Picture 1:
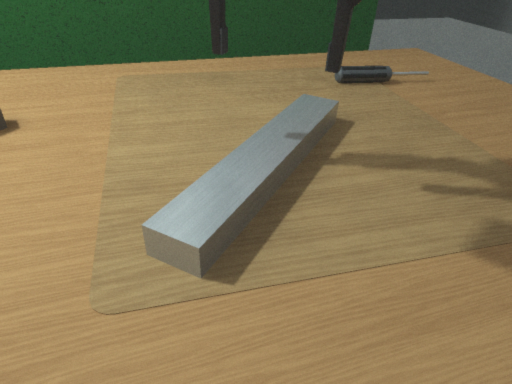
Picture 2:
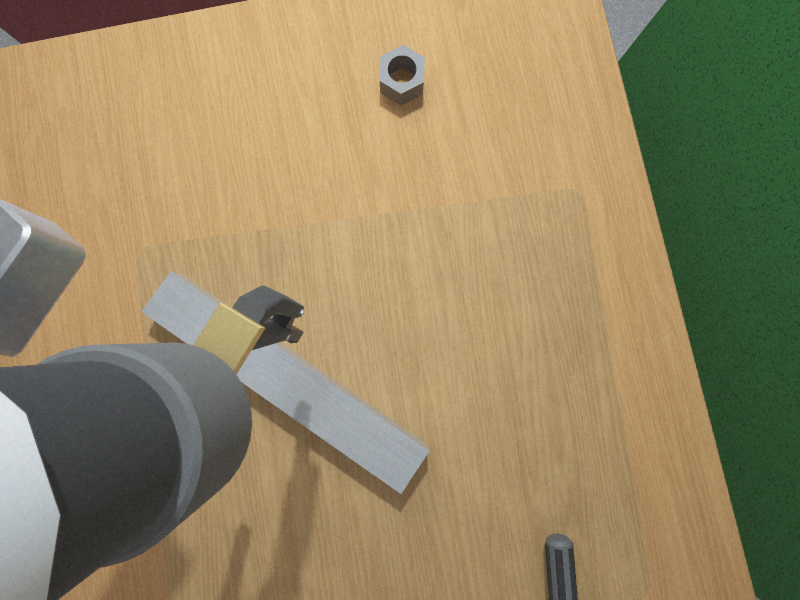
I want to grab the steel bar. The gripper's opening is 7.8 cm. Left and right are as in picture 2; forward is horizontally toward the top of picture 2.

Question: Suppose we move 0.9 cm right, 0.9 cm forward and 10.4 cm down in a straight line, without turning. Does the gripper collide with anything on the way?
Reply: Yes.
